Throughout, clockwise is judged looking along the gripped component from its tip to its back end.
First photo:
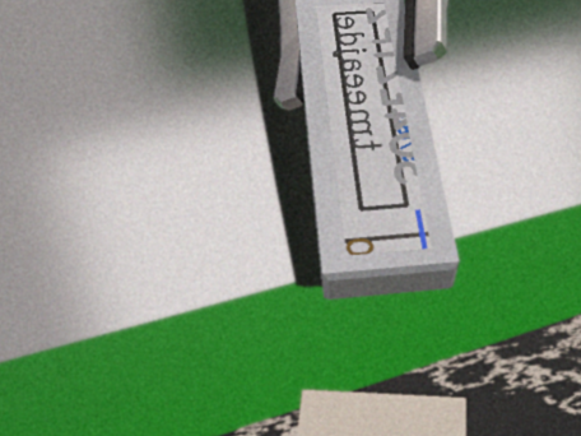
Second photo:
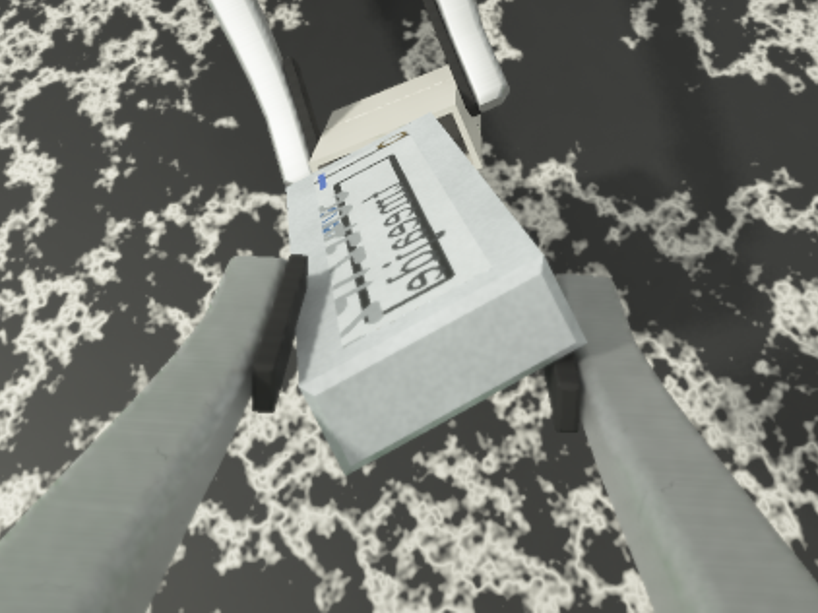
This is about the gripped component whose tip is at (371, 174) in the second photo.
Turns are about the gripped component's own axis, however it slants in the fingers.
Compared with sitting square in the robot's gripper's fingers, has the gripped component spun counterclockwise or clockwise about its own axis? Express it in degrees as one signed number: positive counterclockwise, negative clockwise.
-29
